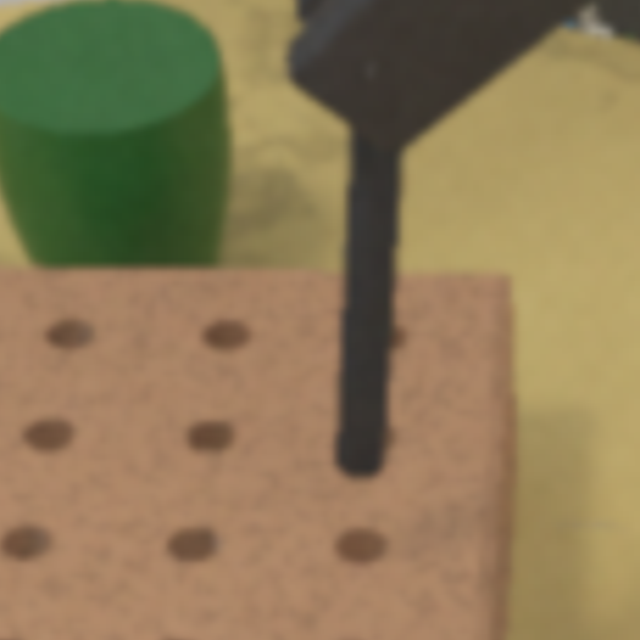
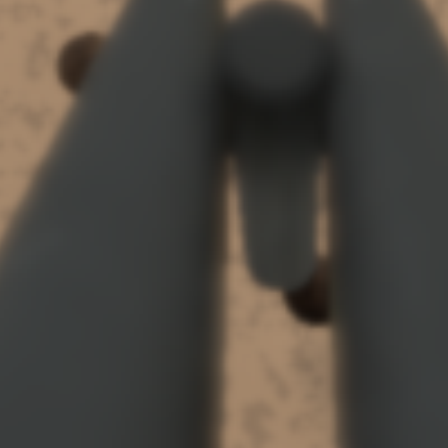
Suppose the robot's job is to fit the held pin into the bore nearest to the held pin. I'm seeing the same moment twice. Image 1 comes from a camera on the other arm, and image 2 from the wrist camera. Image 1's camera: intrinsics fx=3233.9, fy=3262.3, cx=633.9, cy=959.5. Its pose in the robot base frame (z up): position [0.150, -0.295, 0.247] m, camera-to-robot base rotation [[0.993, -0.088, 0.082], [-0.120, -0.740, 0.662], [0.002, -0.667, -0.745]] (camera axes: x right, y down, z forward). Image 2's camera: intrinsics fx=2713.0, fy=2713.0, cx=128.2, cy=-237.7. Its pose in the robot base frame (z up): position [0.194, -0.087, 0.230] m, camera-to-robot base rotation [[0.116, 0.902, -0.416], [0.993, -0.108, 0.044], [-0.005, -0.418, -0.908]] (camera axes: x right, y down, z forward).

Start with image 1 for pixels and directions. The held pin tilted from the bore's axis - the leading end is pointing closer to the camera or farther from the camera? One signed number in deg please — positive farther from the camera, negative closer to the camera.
4
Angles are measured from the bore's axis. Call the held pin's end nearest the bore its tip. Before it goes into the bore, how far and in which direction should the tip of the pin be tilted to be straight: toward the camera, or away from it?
4° toward the camera
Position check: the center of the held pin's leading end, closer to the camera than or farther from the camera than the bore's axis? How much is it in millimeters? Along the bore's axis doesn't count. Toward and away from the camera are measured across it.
closer, 3 mm
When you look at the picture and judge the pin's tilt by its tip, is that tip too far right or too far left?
The tip is too far left.
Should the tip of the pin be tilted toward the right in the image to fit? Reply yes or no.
yes
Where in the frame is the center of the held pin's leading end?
(359, 466)
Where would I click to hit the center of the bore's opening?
(361, 545)
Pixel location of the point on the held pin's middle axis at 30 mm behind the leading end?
(374, 187)
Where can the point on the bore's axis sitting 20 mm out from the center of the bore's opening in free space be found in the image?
(347, 367)
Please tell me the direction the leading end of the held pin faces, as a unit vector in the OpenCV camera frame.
[-0.11, 0.62, 0.77]
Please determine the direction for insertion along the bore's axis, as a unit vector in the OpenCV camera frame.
[0.00, 0.67, 0.75]
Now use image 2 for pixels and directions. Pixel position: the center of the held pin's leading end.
(280, 256)
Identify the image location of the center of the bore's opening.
(318, 290)
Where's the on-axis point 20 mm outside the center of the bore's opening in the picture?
(337, 208)
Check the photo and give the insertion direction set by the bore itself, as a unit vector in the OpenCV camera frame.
[0.01, 0.42, 0.91]
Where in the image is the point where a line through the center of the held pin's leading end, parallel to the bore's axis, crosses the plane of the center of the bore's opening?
(272, 301)
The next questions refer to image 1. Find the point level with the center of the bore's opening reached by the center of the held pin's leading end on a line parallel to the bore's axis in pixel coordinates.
(367, 568)
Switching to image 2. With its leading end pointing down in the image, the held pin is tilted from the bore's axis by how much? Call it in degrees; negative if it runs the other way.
-6
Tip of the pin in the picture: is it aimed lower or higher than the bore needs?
higher
